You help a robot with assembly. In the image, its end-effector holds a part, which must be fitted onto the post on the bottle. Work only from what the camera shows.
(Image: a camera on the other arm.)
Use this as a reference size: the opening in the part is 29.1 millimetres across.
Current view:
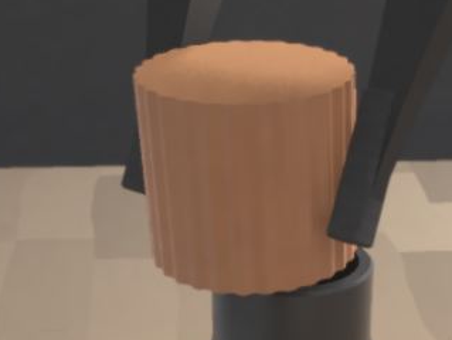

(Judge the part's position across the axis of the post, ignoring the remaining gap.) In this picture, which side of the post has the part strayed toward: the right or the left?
It has strayed toward the left.
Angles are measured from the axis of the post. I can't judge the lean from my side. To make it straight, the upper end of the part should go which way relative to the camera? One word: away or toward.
away
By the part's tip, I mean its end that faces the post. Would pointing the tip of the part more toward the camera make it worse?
No
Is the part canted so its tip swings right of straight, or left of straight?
Right
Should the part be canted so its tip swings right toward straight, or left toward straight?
Left
